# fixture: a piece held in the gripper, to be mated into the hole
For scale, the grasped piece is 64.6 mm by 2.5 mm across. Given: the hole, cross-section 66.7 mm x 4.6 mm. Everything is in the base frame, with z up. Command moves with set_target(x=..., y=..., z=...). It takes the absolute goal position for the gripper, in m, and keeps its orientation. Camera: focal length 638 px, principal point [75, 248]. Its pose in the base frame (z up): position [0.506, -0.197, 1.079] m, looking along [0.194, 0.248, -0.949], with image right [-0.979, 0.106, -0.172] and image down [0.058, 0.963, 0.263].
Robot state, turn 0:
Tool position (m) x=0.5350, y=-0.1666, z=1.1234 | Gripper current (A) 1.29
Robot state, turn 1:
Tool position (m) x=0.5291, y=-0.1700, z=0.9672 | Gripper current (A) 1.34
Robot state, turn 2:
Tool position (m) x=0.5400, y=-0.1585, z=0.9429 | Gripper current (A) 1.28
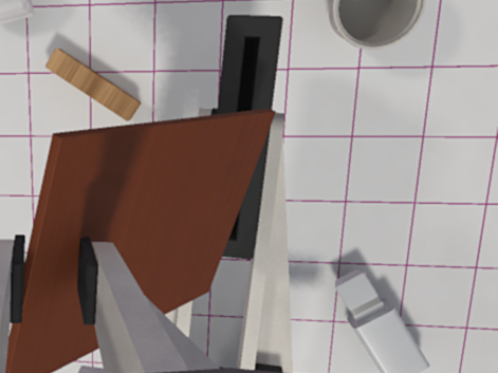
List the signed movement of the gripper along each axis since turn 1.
x=0.0109, y=0.0115, z=-0.0243

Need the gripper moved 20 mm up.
set_target(x=0.5400, y=-0.1585, z=0.9629)
